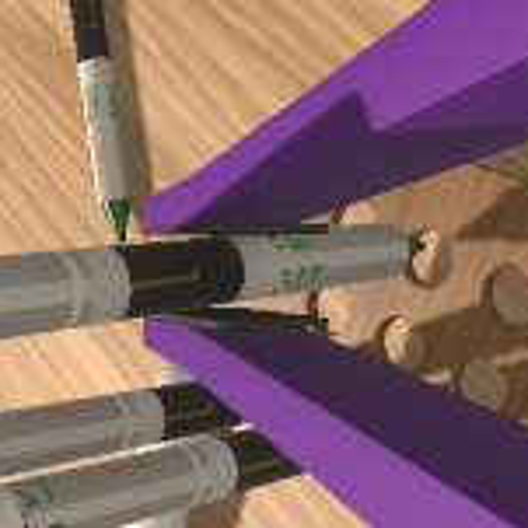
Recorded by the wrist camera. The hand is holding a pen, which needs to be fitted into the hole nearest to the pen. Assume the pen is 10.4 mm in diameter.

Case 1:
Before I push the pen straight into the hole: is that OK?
Not yet. Swing the pen's back end 2.9° up in the image, pivoting on its leading end. Shift the pen 2.6 mm down in the image and 2.0 mm farther from the camera. Then push it straight in.
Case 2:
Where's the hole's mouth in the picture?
(426, 258)
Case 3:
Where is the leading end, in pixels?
(425, 245)
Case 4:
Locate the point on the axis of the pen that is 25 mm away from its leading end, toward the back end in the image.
(347, 254)
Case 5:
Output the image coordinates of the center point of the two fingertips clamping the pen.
(192, 272)
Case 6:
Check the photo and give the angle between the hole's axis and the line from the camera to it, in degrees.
31.1
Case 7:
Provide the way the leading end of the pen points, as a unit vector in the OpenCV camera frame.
[0.71, -0.07, 0.70]
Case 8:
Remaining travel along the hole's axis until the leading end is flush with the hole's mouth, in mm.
3.8 mm
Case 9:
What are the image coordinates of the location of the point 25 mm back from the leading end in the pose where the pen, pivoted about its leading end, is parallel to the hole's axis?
(348, 247)
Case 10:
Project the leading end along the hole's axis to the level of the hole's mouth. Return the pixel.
(435, 244)
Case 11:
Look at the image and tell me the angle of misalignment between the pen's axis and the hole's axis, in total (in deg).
3.0
